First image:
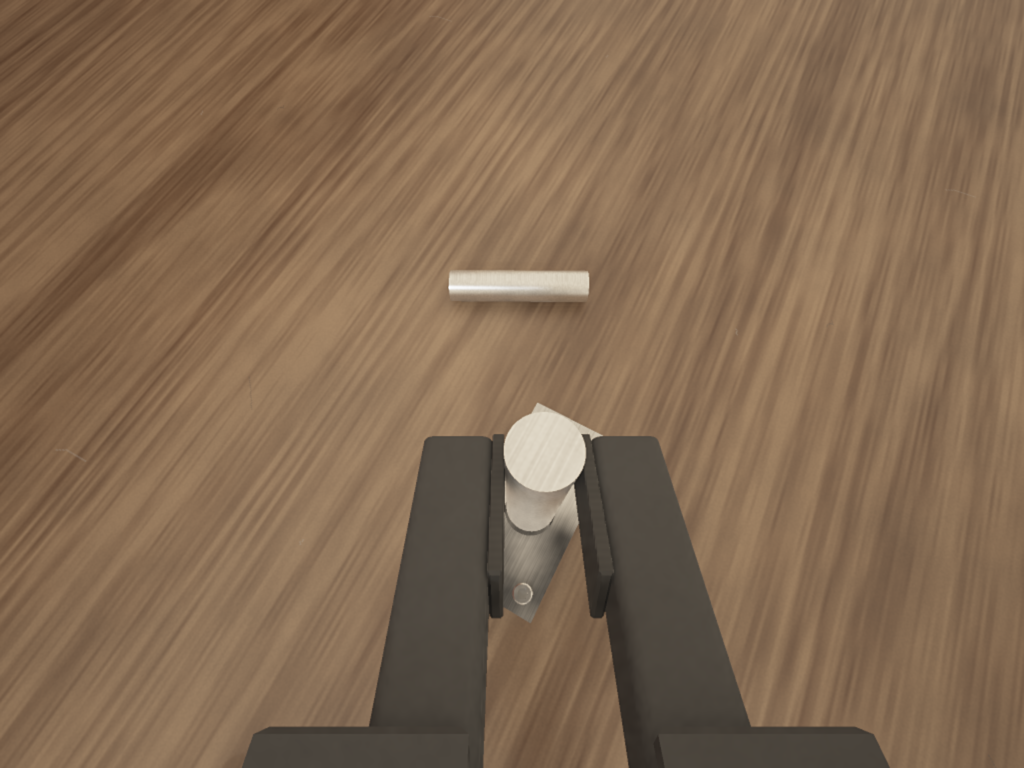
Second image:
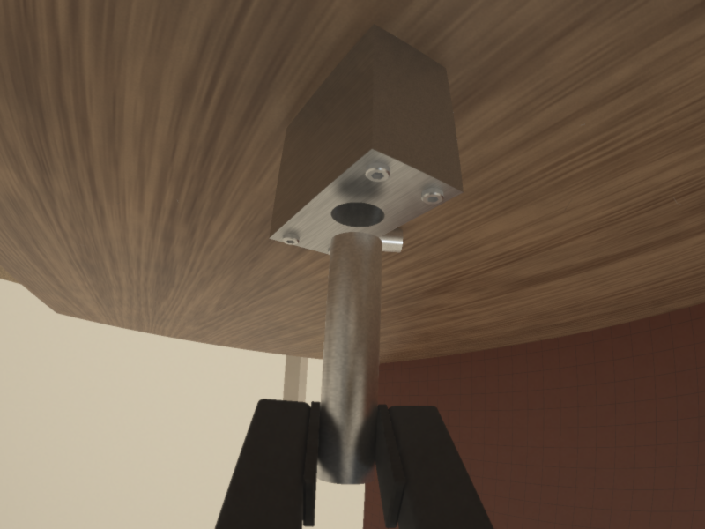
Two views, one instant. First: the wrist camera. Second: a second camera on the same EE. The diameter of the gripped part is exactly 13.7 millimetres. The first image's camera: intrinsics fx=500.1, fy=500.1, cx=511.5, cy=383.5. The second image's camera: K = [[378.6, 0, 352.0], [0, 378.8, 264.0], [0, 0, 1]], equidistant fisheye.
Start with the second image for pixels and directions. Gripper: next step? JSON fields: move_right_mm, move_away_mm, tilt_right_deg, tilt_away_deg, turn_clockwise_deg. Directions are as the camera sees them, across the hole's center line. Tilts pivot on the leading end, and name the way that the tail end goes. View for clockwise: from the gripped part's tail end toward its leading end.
{"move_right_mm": 0.0, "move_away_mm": 0.2, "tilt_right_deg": 0, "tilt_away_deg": 0, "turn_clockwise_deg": 0}
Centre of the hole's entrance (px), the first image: [530, 509]
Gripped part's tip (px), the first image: [531, 505]
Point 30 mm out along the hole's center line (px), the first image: [534, 491]
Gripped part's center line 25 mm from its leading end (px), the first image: [535, 489]
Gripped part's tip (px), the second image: [356, 242]
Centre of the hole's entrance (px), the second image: [357, 215]
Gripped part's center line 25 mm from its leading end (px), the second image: [352, 336]
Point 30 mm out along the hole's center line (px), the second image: [353, 323]
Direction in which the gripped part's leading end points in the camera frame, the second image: [0.05, -0.94, 0.34]
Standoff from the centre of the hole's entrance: 8.3 mm
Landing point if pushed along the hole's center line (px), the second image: [357, 215]
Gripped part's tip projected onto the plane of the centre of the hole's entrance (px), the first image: [530, 510]
